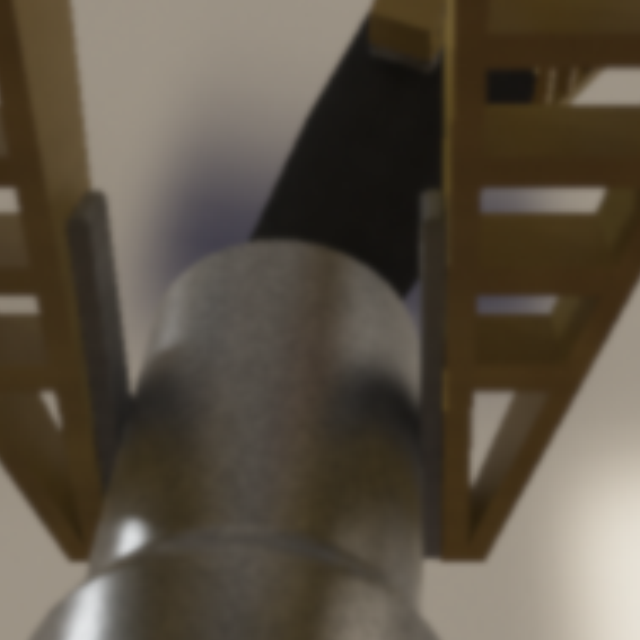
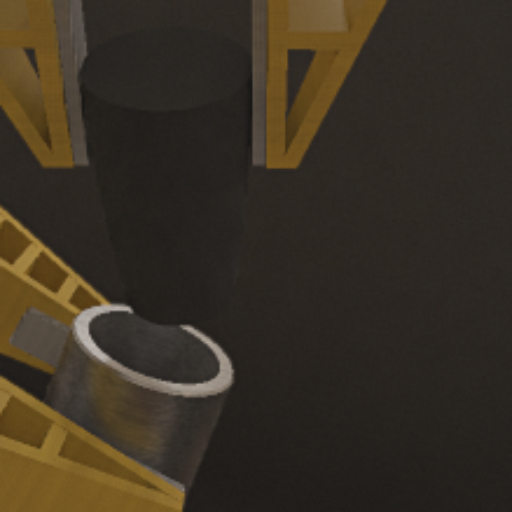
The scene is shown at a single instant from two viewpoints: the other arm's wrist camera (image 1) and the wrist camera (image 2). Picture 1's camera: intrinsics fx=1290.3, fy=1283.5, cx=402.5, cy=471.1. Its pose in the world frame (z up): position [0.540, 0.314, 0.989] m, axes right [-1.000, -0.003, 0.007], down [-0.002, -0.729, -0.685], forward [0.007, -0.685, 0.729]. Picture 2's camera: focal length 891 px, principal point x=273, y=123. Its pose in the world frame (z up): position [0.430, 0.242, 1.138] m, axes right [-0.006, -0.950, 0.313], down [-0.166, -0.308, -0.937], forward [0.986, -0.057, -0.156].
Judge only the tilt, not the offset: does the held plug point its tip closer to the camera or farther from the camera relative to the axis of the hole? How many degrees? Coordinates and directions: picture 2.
farther, 26°

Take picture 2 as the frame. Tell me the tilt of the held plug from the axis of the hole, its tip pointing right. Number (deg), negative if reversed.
+18

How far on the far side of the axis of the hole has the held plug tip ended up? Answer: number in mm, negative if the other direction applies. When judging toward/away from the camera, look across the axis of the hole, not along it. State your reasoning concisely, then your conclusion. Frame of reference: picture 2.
Picture 2: tip at x=180, y=286, hole at x=155, y=345
Picture 1: tip at x=310, y=295, hole at x=285, y=354
Let g be the gap along the axis, d the offset away from picture 2's camera, and s the offset to the right in picture 2
s ≈ 0.3 mm
In picture 2 it looks 8.7 mm out along the axis: 0.91 g + 0.41 d = 8.7
In picture 1 it looks 1.8 mm across the axis (right is positive): -0.98 d + 0.19 s = 1.8
Solving: g = 10.4 mm, d = -1.8 mm
Answer: -1.8

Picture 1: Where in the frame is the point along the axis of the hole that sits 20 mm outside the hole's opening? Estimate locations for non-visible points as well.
x=298, y=243

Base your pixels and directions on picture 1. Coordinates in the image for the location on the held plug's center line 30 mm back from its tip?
x=430, y=92

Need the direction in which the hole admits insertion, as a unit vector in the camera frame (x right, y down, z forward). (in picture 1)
[0.00, 0.65, -0.76]

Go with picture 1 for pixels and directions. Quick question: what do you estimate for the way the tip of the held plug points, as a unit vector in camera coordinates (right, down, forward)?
[-0.40, 0.80, -0.45]

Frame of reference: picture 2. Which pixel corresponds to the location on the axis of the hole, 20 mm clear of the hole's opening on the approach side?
x=203, y=220

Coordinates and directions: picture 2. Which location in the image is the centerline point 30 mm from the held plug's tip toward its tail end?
x=169, y=104

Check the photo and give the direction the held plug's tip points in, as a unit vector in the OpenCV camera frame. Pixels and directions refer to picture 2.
[-0.01, 0.84, 0.54]

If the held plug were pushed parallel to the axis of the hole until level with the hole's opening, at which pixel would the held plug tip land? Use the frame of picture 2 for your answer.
x=155, y=351

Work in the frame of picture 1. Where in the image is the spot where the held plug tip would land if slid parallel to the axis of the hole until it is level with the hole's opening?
x=304, y=356
